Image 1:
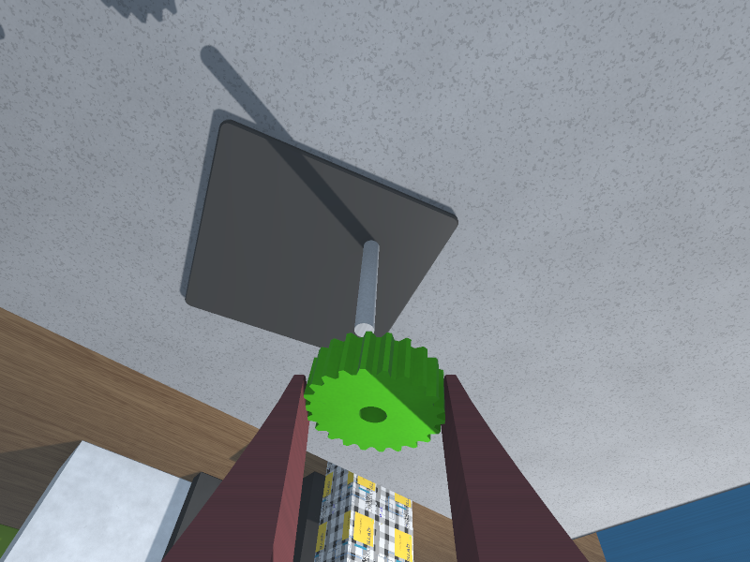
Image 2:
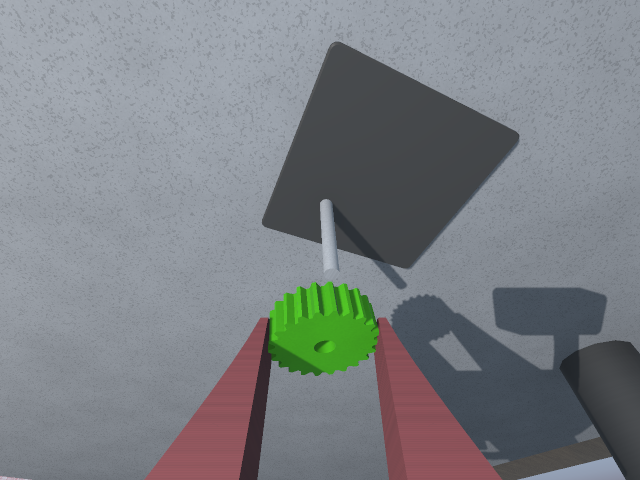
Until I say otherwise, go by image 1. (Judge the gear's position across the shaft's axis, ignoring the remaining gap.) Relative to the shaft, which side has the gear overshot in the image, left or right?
Right
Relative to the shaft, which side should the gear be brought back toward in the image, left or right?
Left
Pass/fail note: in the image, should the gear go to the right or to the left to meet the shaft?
To the left
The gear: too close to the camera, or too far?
Too close
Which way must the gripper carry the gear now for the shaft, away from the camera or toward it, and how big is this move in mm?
Away from the camera, 1.7 mm.
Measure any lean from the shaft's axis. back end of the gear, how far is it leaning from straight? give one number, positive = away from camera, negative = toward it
+2°
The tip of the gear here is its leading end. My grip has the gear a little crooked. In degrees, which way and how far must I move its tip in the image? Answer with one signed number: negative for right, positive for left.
4°
